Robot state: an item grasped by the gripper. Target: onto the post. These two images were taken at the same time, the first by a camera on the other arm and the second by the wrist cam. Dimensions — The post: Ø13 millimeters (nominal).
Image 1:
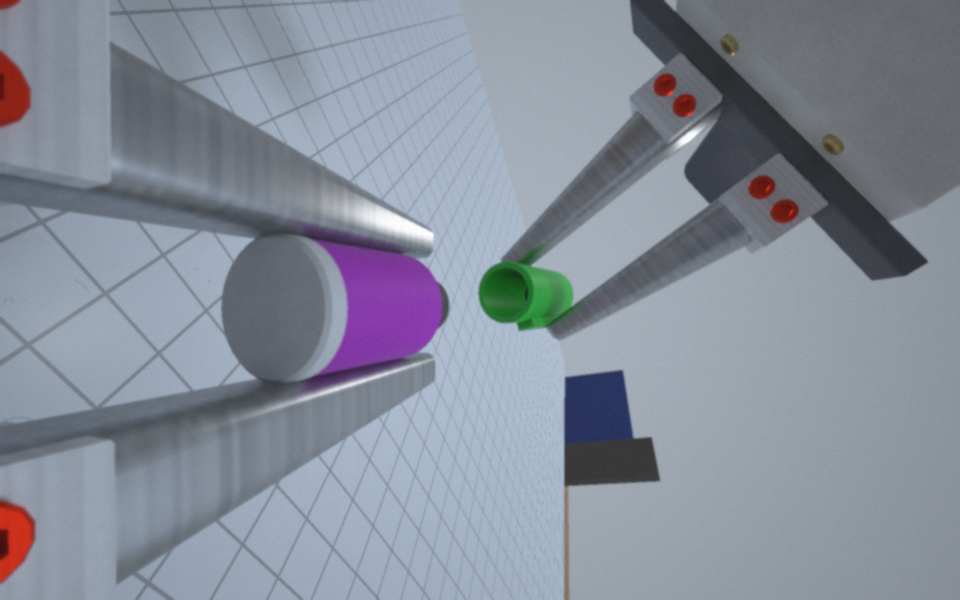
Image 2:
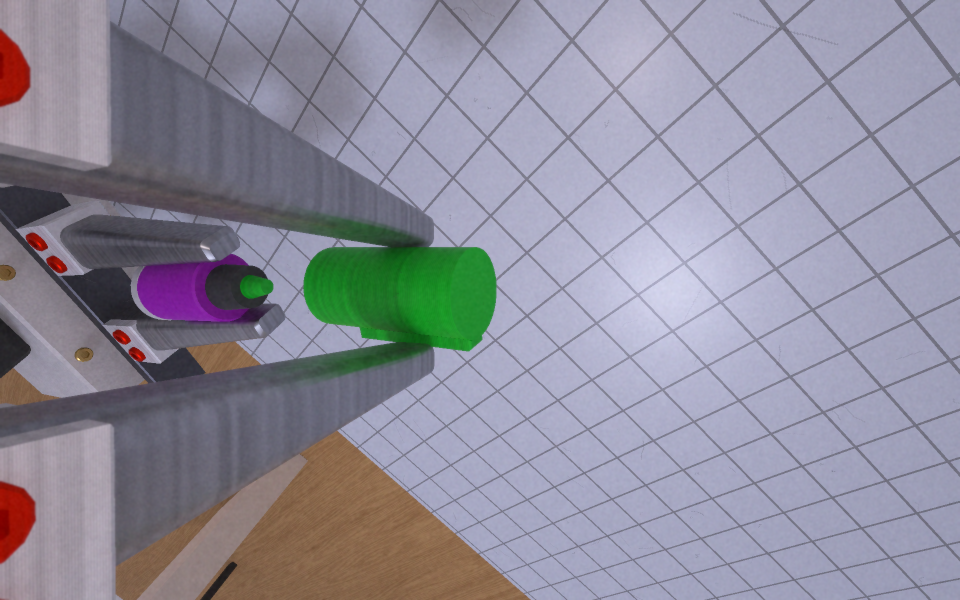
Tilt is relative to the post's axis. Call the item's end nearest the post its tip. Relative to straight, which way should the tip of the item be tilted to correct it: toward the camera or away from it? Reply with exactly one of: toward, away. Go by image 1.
toward
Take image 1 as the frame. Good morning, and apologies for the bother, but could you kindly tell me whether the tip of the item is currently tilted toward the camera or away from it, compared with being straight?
Away
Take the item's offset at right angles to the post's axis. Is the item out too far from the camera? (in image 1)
No
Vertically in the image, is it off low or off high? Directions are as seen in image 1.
High
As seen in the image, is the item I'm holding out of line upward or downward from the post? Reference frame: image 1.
upward
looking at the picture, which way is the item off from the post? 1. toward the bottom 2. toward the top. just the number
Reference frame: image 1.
2
